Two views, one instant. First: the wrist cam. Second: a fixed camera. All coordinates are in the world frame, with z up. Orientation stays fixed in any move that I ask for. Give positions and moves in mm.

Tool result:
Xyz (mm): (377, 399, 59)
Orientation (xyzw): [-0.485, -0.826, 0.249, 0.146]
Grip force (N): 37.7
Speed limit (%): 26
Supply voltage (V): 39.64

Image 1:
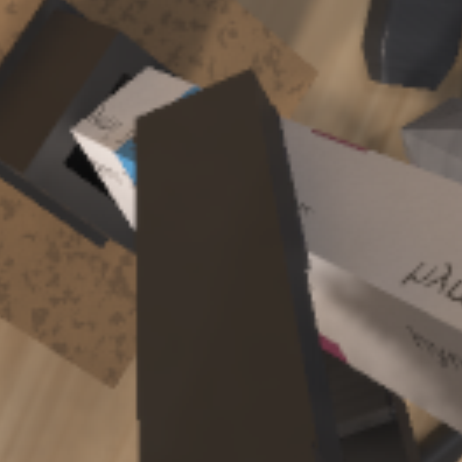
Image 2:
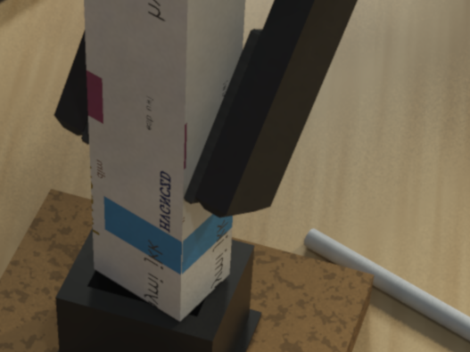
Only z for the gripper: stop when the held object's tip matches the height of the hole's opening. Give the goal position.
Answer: (377, 399, 59)
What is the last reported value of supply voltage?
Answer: 39.64 V
